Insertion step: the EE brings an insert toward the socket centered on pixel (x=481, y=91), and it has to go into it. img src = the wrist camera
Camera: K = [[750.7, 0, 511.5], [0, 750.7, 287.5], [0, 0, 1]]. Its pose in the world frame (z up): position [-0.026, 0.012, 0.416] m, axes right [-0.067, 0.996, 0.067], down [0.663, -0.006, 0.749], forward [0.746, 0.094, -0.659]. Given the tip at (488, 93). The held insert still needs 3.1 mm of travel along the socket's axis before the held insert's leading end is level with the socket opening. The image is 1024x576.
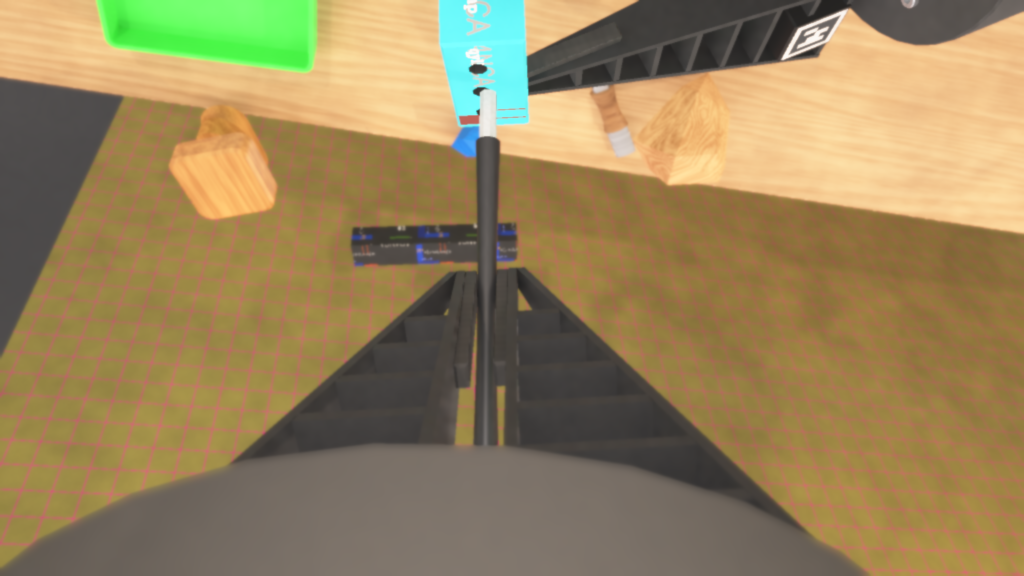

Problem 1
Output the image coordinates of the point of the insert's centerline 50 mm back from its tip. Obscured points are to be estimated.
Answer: (486, 318)
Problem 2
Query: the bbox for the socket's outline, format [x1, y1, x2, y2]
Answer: [472, 86, 490, 96]
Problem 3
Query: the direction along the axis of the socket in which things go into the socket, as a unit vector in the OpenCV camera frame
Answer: [-0.03, -0.96, 0.27]
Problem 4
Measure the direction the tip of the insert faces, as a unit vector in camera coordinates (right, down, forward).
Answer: [0.00, -0.96, 0.26]
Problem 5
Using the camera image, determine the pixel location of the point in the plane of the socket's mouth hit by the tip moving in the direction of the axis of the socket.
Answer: (488, 80)
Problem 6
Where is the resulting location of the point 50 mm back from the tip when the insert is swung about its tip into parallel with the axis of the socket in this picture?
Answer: (494, 317)
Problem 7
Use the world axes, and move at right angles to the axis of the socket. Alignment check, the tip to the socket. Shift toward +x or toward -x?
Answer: +x
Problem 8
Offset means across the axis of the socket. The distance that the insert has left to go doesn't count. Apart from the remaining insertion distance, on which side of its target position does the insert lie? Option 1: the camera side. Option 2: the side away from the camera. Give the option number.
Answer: 1
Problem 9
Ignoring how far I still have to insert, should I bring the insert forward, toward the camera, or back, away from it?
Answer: I should bring it back.
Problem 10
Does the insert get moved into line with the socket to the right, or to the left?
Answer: left
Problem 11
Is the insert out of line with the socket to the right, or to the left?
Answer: right
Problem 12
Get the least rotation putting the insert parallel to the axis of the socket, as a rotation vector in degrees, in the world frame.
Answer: [-1, 0, 1]
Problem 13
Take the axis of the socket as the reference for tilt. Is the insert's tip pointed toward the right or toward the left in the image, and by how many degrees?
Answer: Toward the right, 1.7°
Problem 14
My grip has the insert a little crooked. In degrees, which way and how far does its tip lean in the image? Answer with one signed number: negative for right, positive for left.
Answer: -1.7°
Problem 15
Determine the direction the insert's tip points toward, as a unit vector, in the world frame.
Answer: [-0.44, 0.03, -0.90]
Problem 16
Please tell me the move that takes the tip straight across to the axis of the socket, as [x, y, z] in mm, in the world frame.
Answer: [4.2, -1.2, -2.0]
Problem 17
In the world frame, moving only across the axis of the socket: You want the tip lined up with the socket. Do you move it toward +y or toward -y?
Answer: -y
